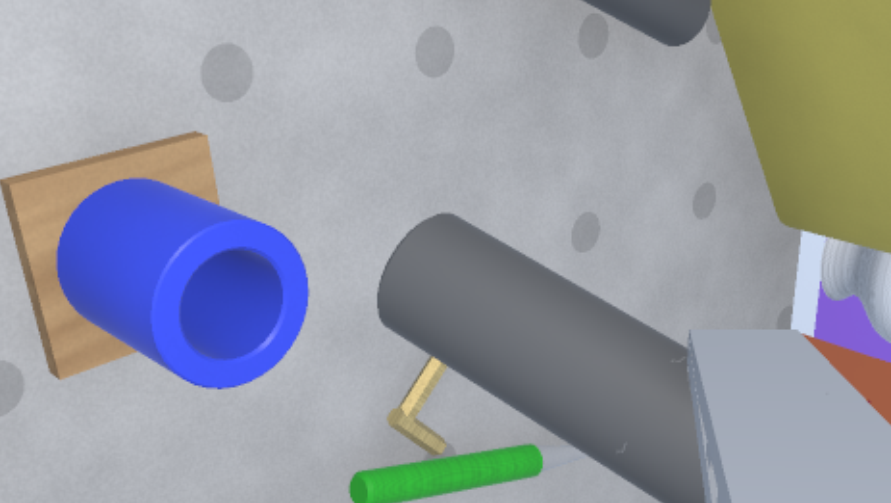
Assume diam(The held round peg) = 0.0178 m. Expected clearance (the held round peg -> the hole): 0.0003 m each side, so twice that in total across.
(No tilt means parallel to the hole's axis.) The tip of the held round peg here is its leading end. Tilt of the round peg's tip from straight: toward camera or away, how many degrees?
Toward, 19.4°
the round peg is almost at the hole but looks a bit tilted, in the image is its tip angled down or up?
its tip is angled up.
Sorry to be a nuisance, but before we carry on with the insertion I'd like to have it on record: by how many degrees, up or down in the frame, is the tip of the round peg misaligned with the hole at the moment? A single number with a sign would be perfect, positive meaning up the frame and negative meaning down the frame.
+7.4°
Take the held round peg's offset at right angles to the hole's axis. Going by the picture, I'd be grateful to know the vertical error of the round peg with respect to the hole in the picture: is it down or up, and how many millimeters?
Up, 16 mm
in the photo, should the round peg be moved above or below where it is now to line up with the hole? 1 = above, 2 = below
2
